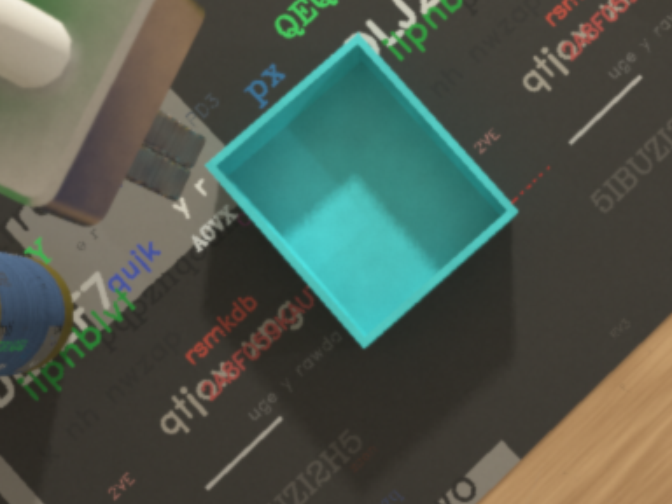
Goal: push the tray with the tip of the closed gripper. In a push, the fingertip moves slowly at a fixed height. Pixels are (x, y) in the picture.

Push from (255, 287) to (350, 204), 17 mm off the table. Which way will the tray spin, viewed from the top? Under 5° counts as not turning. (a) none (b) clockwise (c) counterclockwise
a
